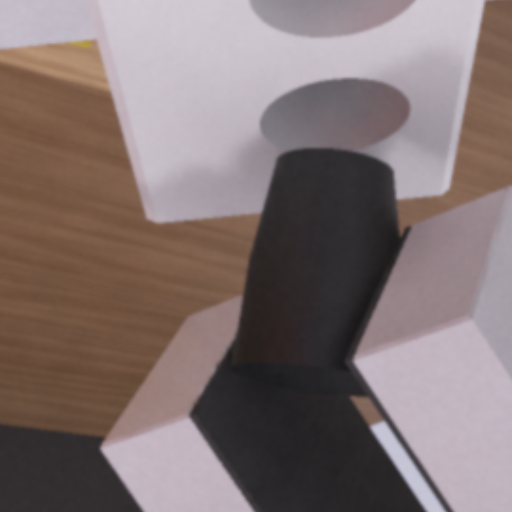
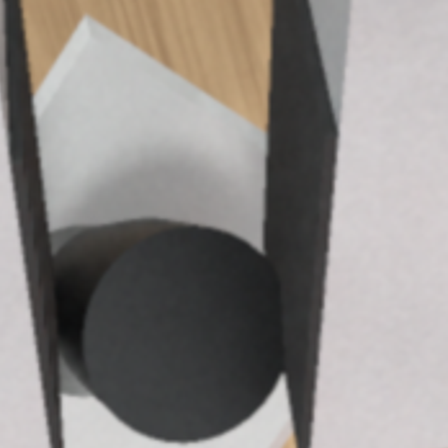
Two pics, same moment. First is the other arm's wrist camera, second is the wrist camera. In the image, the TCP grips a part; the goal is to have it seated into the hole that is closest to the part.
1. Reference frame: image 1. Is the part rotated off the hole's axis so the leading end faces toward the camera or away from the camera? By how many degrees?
8° toward

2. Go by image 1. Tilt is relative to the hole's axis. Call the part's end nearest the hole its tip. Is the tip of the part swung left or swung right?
It's swung right.

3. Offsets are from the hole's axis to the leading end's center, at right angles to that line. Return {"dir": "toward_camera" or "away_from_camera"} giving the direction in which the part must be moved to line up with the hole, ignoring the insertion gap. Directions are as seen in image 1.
{"dir": "toward_camera"}

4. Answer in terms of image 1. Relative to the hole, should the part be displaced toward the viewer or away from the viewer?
Toward the viewer
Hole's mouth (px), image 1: (335, 118)
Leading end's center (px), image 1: (334, 167)
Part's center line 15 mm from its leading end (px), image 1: (322, 306)
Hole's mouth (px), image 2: (84, 312)
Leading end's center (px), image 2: (109, 294)
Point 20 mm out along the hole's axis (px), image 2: (85, 355)
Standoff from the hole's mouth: 0.0043 m
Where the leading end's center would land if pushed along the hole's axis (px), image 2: (108, 286)
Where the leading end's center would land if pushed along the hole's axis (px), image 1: (329, 133)
